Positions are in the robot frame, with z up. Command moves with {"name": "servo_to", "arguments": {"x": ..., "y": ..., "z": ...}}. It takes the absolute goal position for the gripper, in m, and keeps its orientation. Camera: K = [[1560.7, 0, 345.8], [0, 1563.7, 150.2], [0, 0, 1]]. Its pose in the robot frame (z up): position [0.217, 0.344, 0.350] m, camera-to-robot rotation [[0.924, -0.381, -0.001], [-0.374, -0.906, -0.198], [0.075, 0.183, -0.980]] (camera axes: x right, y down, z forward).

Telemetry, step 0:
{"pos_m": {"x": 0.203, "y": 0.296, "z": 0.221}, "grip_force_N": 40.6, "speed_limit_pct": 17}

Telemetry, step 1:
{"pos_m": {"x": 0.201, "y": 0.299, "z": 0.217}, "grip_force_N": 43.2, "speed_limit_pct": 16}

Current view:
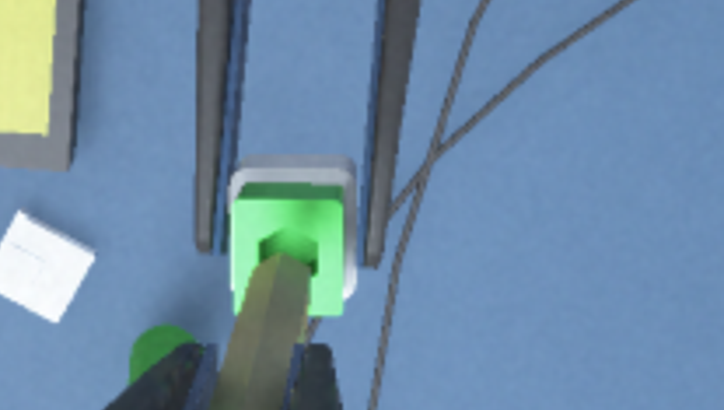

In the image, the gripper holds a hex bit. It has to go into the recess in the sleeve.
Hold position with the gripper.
{"name": "servo_to", "arguments": {"x": 0.201, "y": 0.299, "z": 0.217}}
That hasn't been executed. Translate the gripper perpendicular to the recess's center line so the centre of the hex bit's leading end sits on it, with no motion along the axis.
{"name": "servo_to", "arguments": {"x": 0.201, "y": 0.299, "z": 0.217}}
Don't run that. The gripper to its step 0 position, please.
{"name": "servo_to", "arguments": {"x": 0.203, "y": 0.296, "z": 0.221}}
